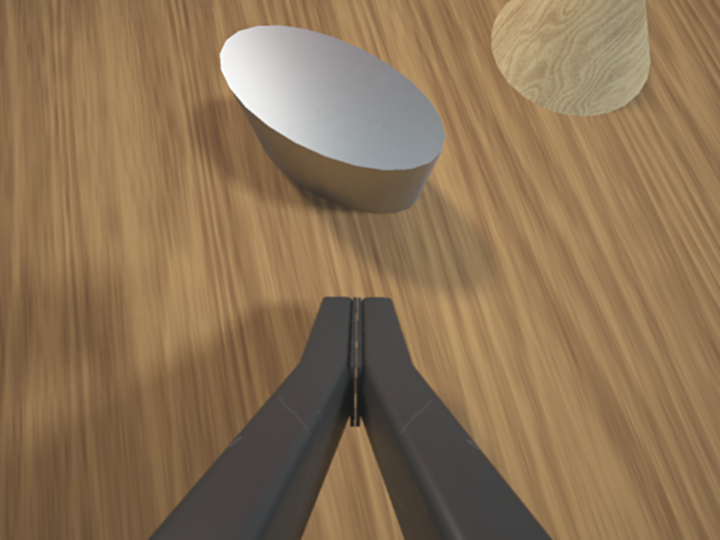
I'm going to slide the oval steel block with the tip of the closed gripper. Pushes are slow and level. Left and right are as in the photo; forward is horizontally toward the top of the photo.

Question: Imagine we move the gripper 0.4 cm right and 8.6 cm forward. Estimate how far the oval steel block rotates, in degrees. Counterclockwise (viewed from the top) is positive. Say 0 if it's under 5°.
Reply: 37

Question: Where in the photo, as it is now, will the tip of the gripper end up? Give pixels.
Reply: (368, 93)

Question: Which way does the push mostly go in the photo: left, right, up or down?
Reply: up

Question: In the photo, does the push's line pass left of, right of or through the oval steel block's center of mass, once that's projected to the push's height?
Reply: Right of it
